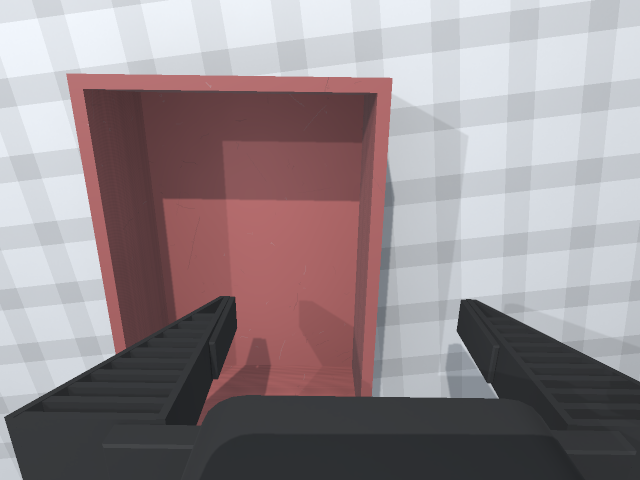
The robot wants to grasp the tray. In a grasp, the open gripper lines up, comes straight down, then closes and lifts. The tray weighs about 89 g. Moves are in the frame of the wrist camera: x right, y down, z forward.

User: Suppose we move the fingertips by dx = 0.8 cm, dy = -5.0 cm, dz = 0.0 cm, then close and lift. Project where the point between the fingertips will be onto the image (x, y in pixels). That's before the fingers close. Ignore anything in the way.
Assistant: (369, 174)

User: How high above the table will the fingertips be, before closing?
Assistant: 1.9 cm

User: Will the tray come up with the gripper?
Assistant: Yes
